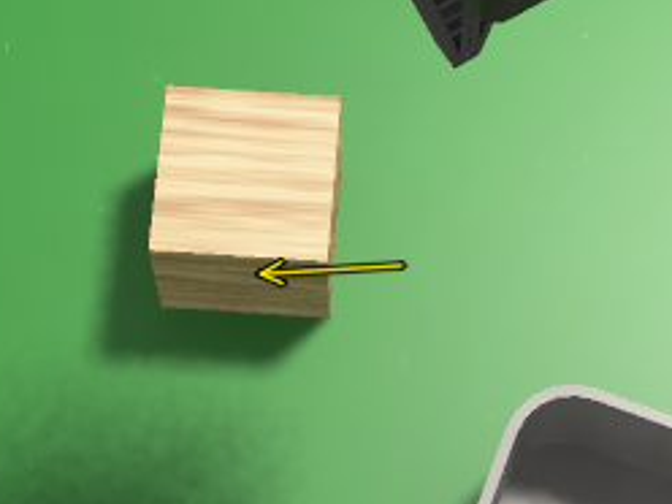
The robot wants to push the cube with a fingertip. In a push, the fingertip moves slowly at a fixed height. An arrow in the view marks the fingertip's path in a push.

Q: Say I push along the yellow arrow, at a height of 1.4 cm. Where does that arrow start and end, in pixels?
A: From (401, 265) to (260, 273)

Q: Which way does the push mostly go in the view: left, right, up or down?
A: left

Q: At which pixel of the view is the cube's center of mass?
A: (249, 203)

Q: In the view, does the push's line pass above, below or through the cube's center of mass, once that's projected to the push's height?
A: Below it

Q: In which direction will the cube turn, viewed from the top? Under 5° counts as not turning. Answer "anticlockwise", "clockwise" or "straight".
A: clockwise
